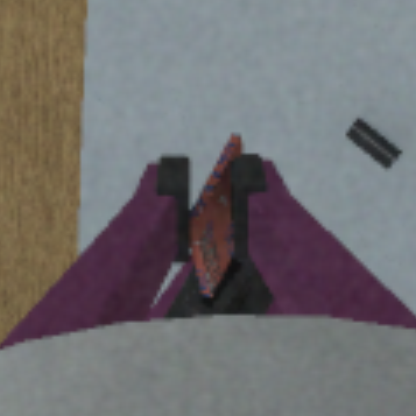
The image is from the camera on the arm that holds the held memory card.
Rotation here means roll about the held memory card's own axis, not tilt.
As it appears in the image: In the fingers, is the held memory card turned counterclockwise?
No
